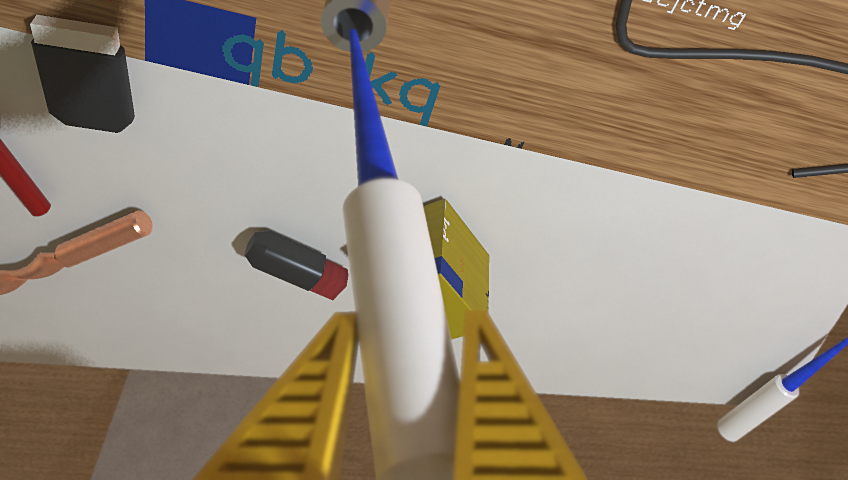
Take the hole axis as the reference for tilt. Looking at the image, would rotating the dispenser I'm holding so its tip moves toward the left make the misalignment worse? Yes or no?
Yes
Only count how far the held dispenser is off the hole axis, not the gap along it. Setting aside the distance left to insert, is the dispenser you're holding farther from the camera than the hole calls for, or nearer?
Farther
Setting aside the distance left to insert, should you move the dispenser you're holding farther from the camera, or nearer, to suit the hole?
Nearer
